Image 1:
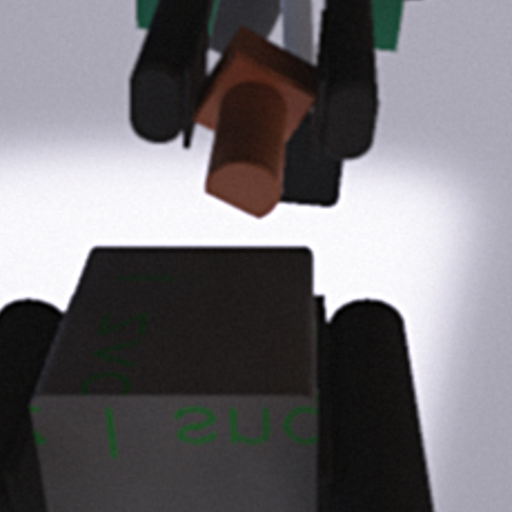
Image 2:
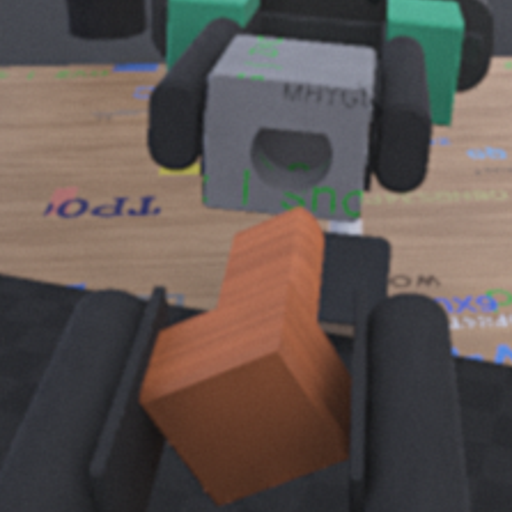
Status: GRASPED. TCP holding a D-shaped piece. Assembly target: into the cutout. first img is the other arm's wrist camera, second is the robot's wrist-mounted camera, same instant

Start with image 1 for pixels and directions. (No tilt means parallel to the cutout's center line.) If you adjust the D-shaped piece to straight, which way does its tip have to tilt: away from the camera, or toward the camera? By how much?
Toward the camera, 8 degrees
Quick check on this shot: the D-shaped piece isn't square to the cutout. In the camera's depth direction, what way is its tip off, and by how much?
Away from the camera, 8°
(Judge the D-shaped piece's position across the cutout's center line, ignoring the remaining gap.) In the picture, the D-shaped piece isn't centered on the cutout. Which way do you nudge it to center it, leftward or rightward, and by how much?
Leftward, 2.1 mm
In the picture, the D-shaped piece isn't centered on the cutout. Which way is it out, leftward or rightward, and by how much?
Rightward, 2.1 mm
